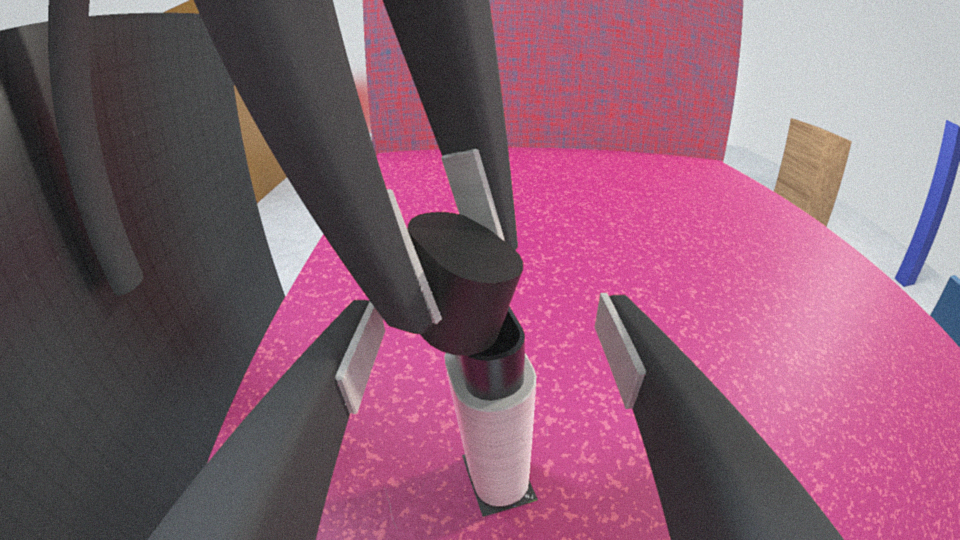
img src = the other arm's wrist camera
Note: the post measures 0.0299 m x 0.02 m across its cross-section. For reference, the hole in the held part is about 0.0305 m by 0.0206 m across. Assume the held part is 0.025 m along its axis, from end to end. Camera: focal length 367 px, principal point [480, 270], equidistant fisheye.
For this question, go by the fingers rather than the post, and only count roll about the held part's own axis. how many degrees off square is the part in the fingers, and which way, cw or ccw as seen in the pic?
16° cw
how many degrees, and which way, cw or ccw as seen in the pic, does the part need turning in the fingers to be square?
16° ccw
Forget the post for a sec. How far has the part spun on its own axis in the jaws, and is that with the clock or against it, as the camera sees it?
16 degrees with the clock
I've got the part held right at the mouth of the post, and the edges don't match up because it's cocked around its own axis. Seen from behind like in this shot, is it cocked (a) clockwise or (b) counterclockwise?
b
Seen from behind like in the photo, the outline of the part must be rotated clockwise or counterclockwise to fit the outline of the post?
clockwise
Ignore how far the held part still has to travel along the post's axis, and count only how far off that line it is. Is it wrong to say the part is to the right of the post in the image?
Yes
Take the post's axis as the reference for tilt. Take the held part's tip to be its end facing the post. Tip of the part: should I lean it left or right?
Right.
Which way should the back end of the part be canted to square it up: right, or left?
It should be canted left.
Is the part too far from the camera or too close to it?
Too far from the camera, by 1.5 mm.
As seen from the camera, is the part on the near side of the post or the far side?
far
